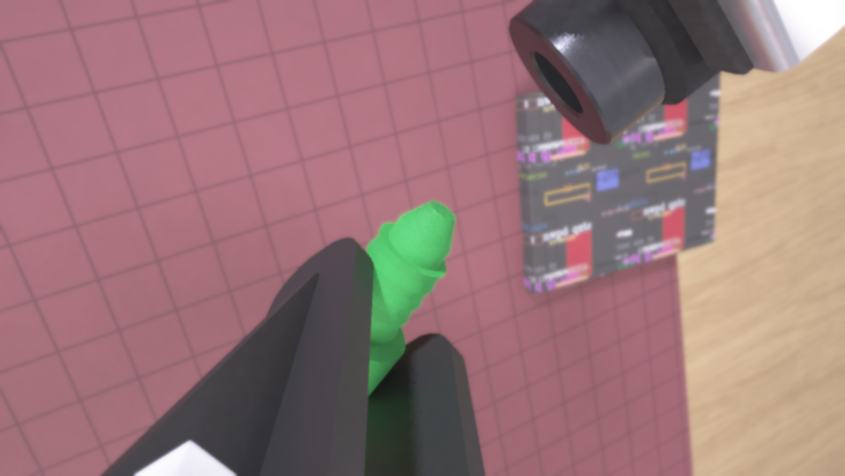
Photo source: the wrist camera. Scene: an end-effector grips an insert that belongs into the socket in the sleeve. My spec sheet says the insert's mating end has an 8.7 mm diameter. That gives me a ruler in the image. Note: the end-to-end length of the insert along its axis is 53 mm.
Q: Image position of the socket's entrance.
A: (556, 84)
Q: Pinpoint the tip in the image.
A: (443, 210)
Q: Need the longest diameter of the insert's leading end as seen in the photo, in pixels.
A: 30 px
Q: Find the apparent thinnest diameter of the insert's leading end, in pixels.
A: 10 px
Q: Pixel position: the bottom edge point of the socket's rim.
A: (580, 115)
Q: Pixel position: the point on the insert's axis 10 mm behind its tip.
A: (404, 262)
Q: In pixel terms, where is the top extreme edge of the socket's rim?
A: (532, 54)
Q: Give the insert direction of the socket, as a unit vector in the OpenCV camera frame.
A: [0.78, -0.62, -0.09]
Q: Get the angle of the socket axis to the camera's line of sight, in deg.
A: 77 degrees
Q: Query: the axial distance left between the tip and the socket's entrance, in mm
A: 21.5 mm
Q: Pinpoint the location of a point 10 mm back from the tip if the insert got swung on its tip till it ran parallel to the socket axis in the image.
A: (387, 254)
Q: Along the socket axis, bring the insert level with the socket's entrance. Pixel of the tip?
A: (565, 112)
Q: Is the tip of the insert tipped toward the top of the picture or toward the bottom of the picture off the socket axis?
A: up
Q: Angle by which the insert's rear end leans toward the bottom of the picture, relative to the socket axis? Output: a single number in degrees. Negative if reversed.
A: 14
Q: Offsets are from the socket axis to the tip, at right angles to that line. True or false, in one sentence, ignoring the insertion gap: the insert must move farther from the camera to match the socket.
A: False, it must not move farther from the camera.
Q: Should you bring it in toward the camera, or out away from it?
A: In toward the camera
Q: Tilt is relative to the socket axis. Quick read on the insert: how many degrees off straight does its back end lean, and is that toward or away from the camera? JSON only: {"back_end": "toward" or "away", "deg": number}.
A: {"back_end": "away", "deg": 17}
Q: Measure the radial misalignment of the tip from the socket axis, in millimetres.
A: 6.5 mm
